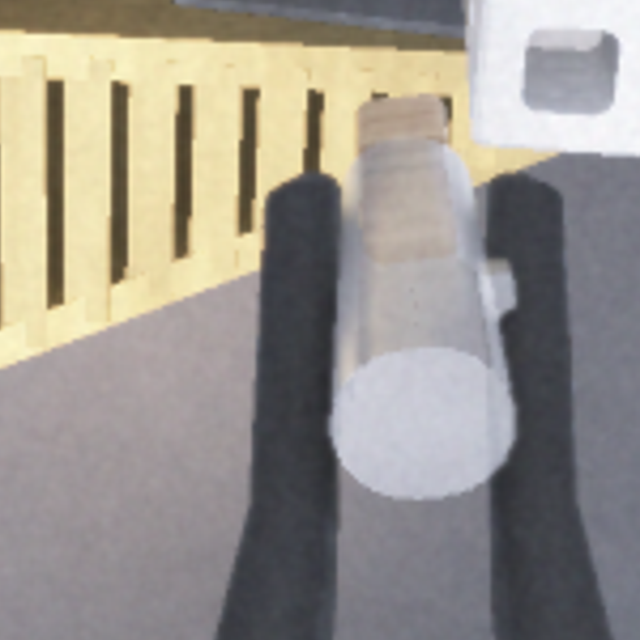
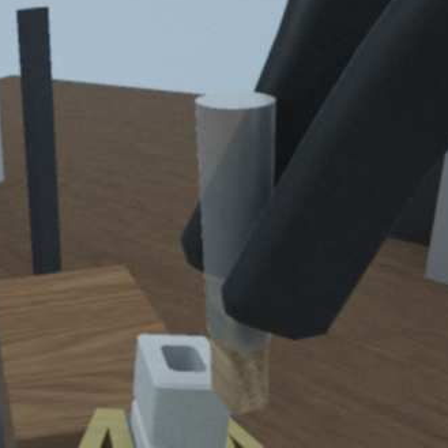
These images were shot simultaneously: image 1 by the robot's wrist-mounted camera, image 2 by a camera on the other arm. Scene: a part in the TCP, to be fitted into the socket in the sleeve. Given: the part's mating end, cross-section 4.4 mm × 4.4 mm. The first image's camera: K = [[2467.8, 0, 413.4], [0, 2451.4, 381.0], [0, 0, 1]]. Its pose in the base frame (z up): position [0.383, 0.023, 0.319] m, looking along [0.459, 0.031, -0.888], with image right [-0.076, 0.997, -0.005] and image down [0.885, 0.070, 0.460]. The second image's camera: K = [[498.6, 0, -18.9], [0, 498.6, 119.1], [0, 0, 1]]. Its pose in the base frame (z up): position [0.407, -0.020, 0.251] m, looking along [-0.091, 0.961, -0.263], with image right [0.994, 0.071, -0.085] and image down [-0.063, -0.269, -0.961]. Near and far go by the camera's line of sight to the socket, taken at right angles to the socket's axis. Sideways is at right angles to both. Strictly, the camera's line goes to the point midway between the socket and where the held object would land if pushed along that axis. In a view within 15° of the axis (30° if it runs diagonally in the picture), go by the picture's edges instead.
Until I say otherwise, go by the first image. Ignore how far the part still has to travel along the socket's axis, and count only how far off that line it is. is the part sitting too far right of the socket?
no

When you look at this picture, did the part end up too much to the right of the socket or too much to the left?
left

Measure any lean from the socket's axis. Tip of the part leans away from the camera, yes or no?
Yes

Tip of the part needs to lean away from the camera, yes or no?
No

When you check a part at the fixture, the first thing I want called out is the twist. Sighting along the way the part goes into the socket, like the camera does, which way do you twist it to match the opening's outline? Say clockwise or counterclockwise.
clockwise

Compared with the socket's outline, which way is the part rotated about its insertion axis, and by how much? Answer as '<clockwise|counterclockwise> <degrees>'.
counterclockwise 10

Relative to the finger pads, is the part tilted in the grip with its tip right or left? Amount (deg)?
1 degree left

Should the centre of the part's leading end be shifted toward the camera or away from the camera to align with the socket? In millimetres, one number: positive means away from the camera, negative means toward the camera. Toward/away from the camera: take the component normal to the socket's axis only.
-2

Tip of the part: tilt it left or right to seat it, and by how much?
Right by 2°

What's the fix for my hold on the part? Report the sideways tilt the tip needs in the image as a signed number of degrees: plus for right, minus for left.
2°

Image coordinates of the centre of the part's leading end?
(403, 136)

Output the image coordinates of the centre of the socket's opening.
(570, 71)

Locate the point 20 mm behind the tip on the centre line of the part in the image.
(414, 292)

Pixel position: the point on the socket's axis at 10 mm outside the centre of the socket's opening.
(583, 161)

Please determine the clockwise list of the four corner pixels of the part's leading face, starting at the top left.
(354, 100), (442, 90), (452, 173), (364, 183)

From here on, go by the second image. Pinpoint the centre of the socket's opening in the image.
(182, 358)

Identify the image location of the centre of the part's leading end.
(238, 396)

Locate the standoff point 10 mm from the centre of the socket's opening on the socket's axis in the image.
(190, 287)

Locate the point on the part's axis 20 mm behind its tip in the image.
(235, 226)

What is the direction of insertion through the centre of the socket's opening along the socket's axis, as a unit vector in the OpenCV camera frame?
[0.01, 0.97, 0.25]

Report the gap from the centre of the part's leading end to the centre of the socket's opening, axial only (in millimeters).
2

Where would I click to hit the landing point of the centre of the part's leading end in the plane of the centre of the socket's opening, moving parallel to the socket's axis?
(236, 412)

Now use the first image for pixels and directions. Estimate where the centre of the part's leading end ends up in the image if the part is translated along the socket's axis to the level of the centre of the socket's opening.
(403, 118)

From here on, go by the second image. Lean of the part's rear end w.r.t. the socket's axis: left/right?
left

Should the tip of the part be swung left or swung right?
It should be swung left.
